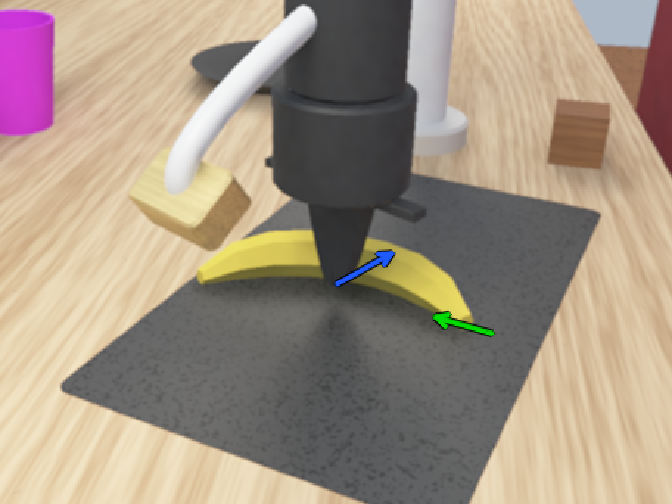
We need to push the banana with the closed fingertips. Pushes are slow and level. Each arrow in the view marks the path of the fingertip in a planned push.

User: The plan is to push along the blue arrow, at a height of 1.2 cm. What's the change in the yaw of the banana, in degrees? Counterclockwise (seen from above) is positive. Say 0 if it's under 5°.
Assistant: 20

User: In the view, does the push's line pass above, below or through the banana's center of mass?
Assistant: Below it

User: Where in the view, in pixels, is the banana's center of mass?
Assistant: [341, 265]

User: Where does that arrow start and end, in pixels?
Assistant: From [337, 284] to [391, 253]
